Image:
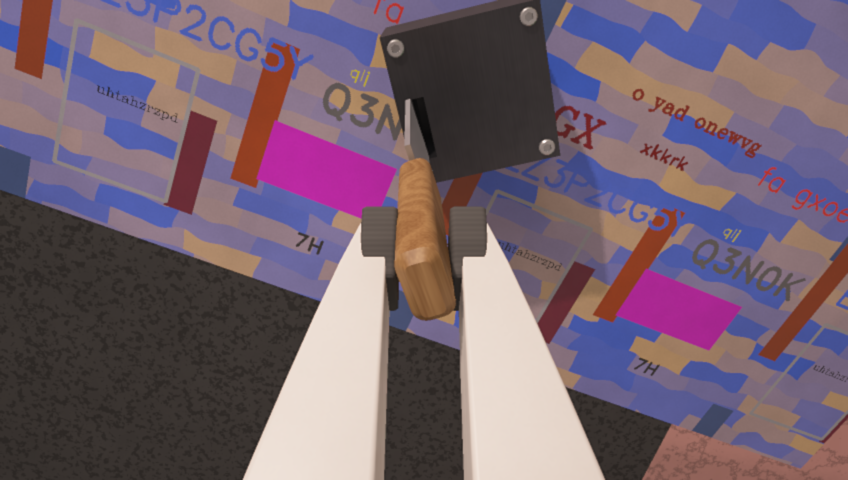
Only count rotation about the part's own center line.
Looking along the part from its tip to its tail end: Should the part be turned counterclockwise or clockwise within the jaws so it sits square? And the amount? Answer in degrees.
Counterclockwise, 17.7°
